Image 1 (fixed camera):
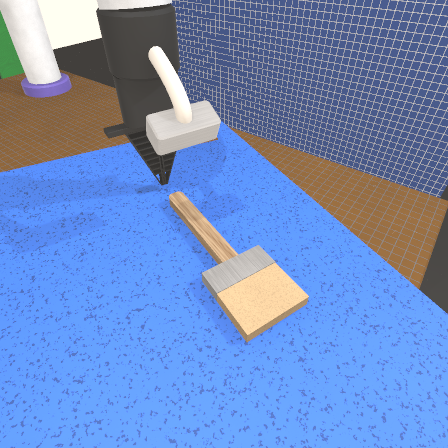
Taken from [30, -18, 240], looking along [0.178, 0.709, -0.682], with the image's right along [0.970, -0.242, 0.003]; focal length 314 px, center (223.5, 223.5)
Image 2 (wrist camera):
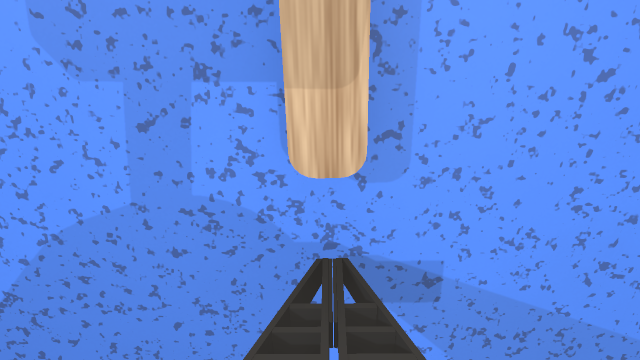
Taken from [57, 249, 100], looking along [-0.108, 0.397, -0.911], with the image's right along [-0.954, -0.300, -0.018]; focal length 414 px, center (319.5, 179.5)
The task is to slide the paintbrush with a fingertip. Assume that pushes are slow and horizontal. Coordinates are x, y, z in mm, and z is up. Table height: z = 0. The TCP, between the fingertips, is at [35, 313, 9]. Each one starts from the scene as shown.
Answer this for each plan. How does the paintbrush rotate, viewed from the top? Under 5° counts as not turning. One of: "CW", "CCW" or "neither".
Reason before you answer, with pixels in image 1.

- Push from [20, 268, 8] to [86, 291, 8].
Center of mass: [231, 263]
Path: [154, 207] to [207, 187]
Looking along the push, its line passes 115 mm left of the center of mass.
Pushing on the left turns it clockwise.
Answer: CW

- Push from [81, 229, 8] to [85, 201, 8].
Center of mass: [231, 263]
Path: [214, 222] to [224, 239]
Looking along the push, its line passes 6 mm left of the center of mass.
The fingertip meets that side 80° from head-on, so it slides along it, and the force ends up near the center of mass.
Answer: neither

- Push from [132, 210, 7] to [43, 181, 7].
Center of mass: [231, 263]
Path: [264, 226] to [187, 262]
Looking along the push, its line passes 24 mm right of the center of mass.
Pushing on the right turns it counterclockwise.
Answer: CCW

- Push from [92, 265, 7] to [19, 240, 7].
Center of mass: [231, 263]
Path: [216, 200] to [155, 225]
Looking along the push, its line passes 89 mm right of the center of mass.
Pushing on the right turns it counterclockwise.
Answer: CCW

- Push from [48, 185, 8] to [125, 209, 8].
Center of mass: [231, 263]
Path: [191, 257] to [258, 228]
Looking along the push, its line passes 26 mm left of the center of mass.
Pushing on the left turns it clockwise.
Answer: CW

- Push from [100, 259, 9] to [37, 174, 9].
Center of mass: [231, 263]
Path: [224, 201] to [181, 267]
Looking along the push, its line passes 41 mm right of the center of mass.
Pushing on the right turns it counterclockwise.
Answer: CCW

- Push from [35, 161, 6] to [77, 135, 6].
Center of mass: [231, 263]
Path: [181, 281] to [233, 294]
Looking along the push, its line passes 33 mm right of the center of mass.
Pushing on the right turns it counterclockwise.
Answer: CCW

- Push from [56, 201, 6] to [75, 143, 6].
Center of mass: [231, 263]
Path: [196, 245] to [229, 287]
Looking along the push, its line passes 17 mm right of the center of mass.
Pushing on the right turns it counterclockwise.
Answer: CCW
